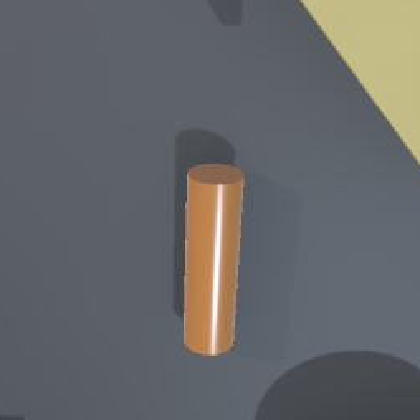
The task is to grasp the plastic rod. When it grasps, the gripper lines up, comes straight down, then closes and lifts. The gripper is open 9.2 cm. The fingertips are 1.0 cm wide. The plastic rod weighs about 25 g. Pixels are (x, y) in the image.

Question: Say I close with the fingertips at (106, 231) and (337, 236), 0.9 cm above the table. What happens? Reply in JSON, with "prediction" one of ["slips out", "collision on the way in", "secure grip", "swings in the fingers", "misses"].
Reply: {"prediction": "secure grip"}
